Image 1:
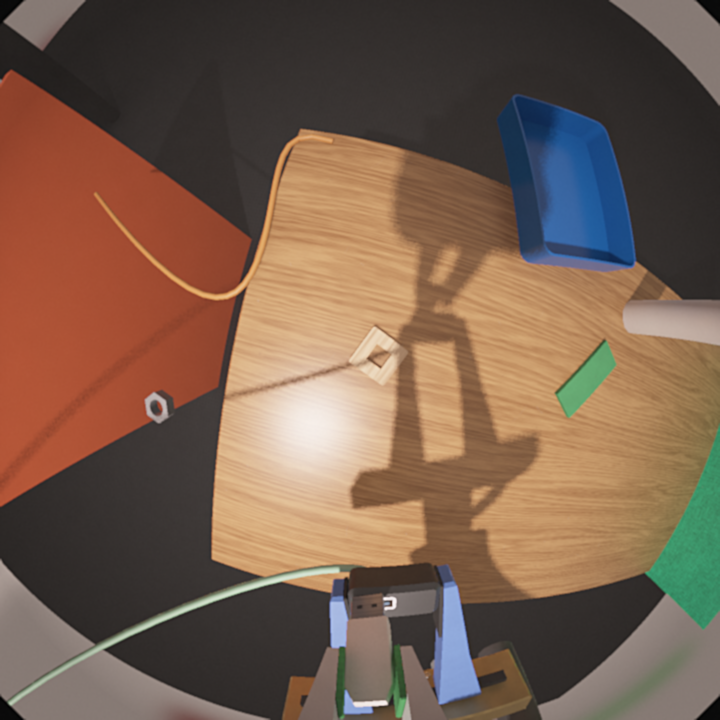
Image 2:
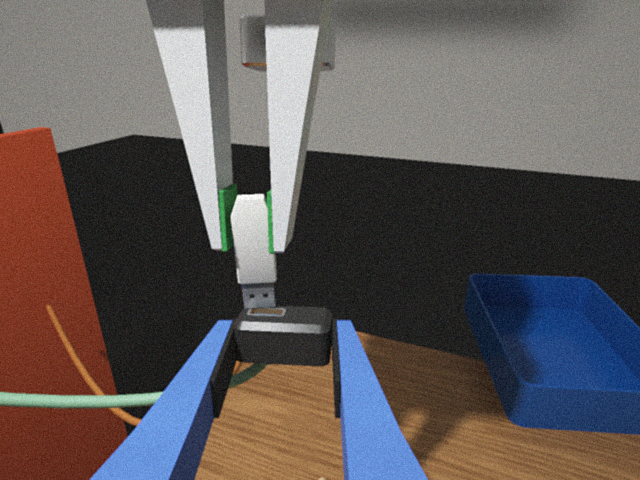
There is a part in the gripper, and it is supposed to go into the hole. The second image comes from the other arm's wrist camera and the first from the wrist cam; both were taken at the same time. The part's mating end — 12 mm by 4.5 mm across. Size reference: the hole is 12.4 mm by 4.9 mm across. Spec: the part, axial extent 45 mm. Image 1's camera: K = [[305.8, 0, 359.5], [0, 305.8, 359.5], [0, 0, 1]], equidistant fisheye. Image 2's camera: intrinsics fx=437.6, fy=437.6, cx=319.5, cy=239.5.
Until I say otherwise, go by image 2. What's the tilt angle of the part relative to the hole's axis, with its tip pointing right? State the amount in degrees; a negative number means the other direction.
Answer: 2
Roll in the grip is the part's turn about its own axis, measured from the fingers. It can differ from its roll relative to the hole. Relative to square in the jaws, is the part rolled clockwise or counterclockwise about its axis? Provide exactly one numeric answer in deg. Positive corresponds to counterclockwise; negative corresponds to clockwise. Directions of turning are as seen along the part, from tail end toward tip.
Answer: 11
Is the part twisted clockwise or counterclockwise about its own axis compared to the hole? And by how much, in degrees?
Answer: 9° counterclockwise
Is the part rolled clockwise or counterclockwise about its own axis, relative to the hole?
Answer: counterclockwise
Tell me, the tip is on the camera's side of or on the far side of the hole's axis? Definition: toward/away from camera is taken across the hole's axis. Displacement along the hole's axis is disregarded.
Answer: far side
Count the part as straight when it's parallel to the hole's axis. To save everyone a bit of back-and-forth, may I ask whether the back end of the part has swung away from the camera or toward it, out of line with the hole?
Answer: Toward
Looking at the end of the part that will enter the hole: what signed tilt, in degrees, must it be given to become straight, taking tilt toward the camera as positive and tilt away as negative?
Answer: 8°
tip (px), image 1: (367, 598)
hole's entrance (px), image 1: (377, 604)
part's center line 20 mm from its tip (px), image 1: (368, 640)
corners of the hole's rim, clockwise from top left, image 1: (360, 600), (393, 599), (393, 607), (361, 608)
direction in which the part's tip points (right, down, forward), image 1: [0.00, -0.15, 0.99]
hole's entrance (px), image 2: (266, 311)
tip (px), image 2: (260, 304)
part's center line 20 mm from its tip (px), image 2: (256, 260)
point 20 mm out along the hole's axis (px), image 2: (264, 263)
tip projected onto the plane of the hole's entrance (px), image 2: (260, 306)
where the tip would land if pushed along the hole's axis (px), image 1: (367, 597)
